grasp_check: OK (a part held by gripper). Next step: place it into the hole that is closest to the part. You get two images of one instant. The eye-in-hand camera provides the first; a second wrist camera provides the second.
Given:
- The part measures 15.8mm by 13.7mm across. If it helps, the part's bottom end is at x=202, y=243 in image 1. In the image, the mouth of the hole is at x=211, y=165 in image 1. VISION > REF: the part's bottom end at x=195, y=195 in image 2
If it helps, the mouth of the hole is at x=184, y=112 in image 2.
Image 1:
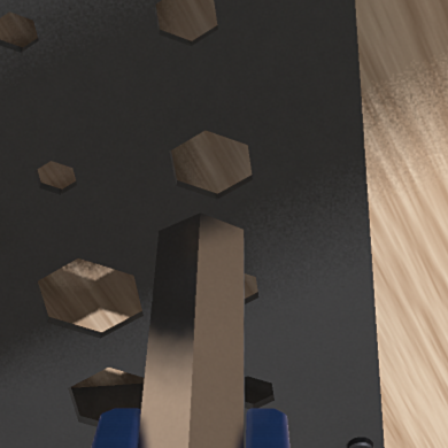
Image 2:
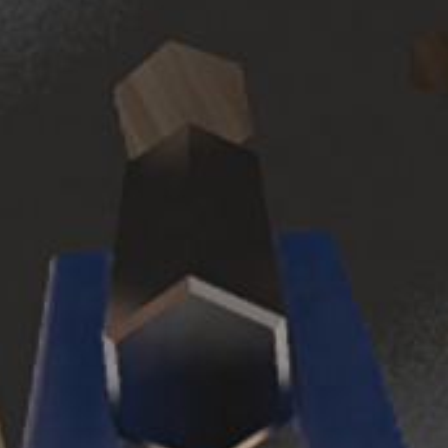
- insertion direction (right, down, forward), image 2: [-0.08, -0.33, 0.94]

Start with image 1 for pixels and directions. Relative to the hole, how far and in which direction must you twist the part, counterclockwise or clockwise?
Twist it 6° counterclockwise.

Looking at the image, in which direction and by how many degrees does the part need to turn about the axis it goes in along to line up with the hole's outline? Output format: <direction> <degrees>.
counterclockwise 6
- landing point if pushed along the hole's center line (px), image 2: x=189, y=142
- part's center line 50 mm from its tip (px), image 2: x=197, y=321

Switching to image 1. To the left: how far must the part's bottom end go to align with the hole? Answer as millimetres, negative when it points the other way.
-0.6

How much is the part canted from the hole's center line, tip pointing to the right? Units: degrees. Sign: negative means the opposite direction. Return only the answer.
-1

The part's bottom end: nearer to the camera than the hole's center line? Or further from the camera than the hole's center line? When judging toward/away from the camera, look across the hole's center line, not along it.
nearer
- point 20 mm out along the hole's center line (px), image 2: x=188, y=154

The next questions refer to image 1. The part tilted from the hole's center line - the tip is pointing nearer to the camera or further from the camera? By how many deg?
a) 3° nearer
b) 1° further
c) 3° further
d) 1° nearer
a

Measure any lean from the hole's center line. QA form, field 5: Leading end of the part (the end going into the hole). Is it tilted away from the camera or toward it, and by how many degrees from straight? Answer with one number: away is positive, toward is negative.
-3°
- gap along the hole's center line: 23.6 mm
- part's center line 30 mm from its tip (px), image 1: x=194, y=406
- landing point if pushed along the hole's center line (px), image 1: x=209, y=151
